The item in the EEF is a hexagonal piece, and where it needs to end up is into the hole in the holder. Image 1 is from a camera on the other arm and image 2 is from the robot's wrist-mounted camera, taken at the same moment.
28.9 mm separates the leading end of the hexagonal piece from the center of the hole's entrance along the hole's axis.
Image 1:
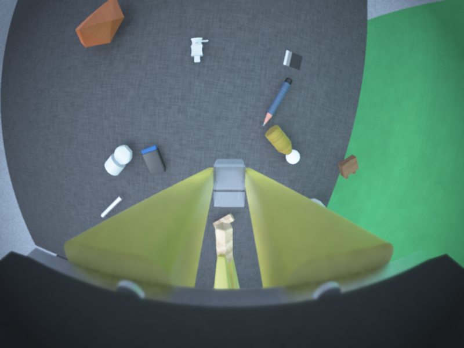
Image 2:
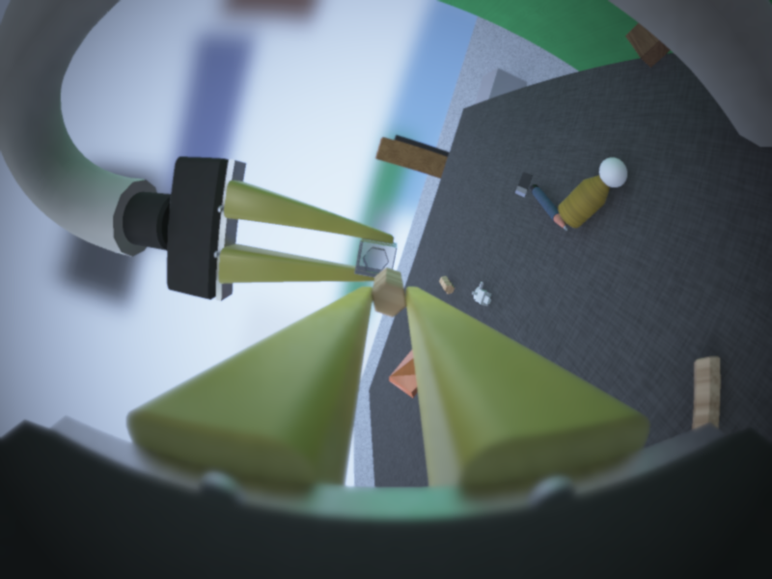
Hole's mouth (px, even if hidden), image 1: (229,200)
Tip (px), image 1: (223,226)
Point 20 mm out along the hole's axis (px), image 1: (229,223)
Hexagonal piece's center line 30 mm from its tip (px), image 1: (224,252)
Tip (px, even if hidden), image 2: (389,281)
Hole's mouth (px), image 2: (375,260)
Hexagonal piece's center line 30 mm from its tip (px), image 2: (389,295)
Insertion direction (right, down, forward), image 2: [0.03, -0.26, 0.97]
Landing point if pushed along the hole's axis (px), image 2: (390,271)
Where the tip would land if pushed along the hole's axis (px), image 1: (223,196)

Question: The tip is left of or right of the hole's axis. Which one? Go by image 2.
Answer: Right

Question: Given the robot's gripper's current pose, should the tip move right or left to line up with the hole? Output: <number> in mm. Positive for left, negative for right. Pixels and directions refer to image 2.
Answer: 9.5

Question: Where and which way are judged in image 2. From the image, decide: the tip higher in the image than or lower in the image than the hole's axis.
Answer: Lower

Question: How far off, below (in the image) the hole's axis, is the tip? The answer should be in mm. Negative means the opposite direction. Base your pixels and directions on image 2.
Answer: 6.7

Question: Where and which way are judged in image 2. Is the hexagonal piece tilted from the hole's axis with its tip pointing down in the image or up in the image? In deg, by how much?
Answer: Down, 1.0 deg

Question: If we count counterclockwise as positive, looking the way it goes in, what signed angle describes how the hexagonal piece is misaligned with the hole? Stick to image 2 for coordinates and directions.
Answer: -8.3°

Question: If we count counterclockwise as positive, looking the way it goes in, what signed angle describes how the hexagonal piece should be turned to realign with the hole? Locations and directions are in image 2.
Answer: 8.3°
